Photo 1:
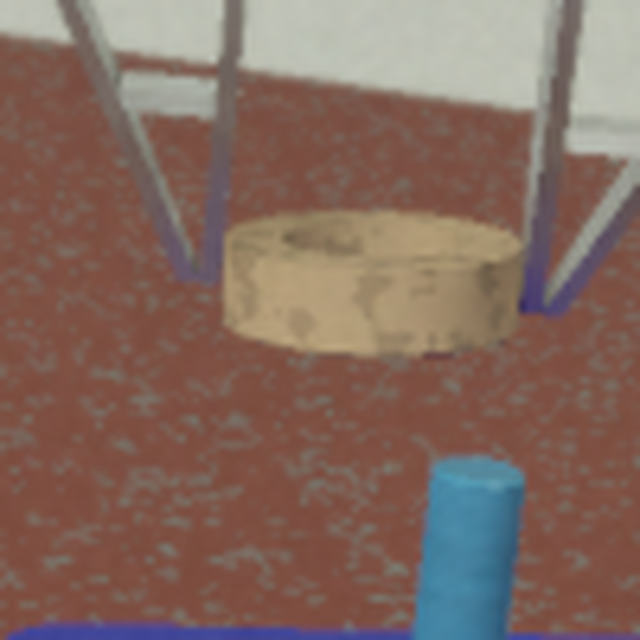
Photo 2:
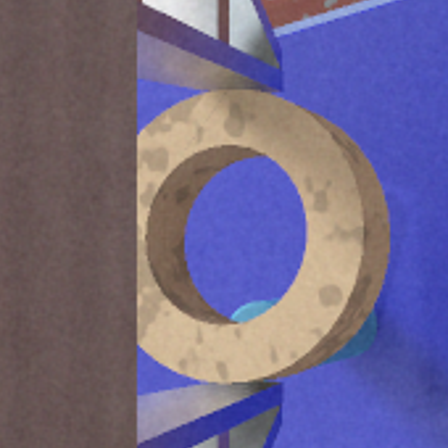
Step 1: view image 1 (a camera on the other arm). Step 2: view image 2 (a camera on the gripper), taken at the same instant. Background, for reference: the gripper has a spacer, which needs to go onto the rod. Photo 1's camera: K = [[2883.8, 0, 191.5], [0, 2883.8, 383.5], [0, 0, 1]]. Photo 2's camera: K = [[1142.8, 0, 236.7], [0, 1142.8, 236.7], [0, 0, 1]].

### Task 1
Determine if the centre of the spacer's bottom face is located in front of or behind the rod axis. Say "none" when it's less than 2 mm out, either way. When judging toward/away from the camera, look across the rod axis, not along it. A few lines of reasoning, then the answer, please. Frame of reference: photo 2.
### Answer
Photo 2: leading end at (259, 240), rod at (257, 341)
Photo 1: leading end at (370, 323), rod at (479, 468)
Let g be the gap along the axis, d the offset away from photo 2's camera, and s the offset downward in photo 2
s ≈ -8.4 mm
In photo 2 it looks -1.6 mm out along the axis: 0.43 g + 0.9 d + 0.09 s = -1.6
In photo 1 it looks 9.8 mm out along the axis: 0.96 g - 0.27 d + 0.06 s = 9.8
Solving: g = 9.2 mm, d = -5.3 mm
Final answer: in front
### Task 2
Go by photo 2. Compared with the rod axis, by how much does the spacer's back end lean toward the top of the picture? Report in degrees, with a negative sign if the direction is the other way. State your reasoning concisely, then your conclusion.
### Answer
Leading end at (259, 240)
10 mm back along its center line: (201, 231)
If it were straight, that would be at (200, 240)
The difference has a component of 9.8 px toward the top of the picture
At about 13.85 px/mm, that's 9.8 / 13.85 = 0.7 mm
Its back end leans asin(0.7 / 10) = 4° that way, so its leading end points toward the bottom of the picture
Final answer: +4
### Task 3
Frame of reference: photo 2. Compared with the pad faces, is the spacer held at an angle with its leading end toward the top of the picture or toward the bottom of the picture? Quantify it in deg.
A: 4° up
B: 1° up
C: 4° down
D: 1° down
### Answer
C
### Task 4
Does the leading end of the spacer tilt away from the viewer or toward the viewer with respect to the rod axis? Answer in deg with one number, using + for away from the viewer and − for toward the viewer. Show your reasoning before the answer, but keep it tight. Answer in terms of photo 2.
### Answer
Leading end at (259, 240)
10 mm back along its center line: (201, 231)
If it were straight, that would be at (200, 240)
The difference has a component of 1.6 px toward the viewer
At about 12.29 px/mm, that's 1.6 / 12.29 = 0.1 mm
Its back end leans asin(0.1 / 10) = 1° that way, so its leading end points away from the viewer
Final answer: +1
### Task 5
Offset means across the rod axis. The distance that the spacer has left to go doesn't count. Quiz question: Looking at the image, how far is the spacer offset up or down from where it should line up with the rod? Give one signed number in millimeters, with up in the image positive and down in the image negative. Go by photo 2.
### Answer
+8.4 mm
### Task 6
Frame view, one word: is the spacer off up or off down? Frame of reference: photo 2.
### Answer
up
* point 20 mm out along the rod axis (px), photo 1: (511, 204)
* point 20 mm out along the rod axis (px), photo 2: (142, 363)
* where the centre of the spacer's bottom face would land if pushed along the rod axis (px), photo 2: (303, 240)
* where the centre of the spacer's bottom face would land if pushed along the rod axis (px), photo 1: (357, 441)
